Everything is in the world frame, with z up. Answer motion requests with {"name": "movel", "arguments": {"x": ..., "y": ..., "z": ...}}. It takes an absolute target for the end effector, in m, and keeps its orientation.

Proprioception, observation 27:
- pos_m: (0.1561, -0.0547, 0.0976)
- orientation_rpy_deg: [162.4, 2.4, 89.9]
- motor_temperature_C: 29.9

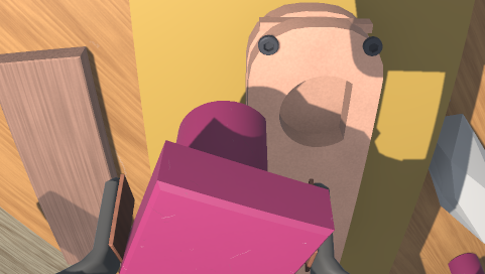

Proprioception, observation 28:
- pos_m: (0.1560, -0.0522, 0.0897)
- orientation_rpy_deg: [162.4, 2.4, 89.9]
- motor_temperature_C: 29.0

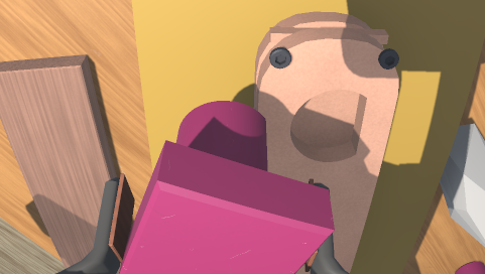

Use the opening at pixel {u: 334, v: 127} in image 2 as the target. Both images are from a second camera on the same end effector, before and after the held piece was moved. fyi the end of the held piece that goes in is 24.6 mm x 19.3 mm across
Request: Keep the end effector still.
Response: {"name": "movel", "arguments": {"x": 0.1560, "y": -0.0522, "z": 0.0897}}

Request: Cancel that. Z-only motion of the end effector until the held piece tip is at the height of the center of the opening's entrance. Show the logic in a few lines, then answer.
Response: Now at (0.1560, -0.0522, 0.0897)
Move by (0.0000, 0.0000, -0.0152)
x: 0.1560 + 0.0000 = 0.1560
y: -0.0522 + 0.0000 = -0.0522
z: 0.0897 - 0.0152 = 0.0745
Final answer: {"name": "movel", "arguments": {"x": 0.1560, "y": -0.0522, "z": 0.0745}}
